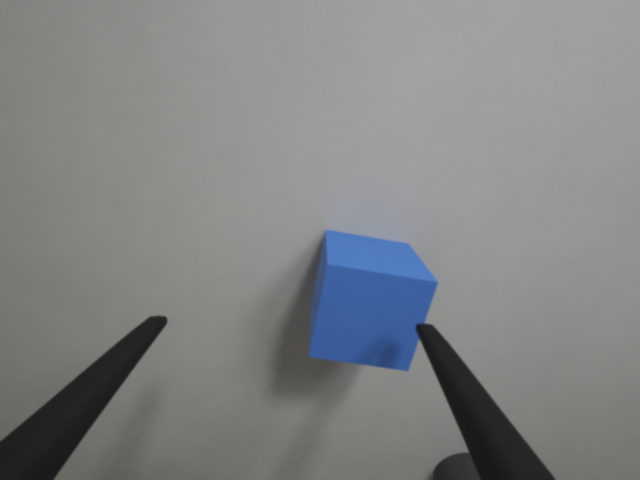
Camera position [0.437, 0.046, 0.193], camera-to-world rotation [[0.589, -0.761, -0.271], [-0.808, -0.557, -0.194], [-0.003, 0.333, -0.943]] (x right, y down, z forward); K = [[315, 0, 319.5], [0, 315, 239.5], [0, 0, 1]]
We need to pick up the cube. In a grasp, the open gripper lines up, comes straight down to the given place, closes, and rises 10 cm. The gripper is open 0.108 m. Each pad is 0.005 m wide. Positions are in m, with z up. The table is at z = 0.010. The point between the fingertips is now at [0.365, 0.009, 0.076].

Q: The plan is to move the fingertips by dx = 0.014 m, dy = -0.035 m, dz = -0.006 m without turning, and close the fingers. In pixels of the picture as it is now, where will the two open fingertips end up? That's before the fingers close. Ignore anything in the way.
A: [255, 329] and [489, 336]

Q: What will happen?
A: The fingers miss it, and close on air.
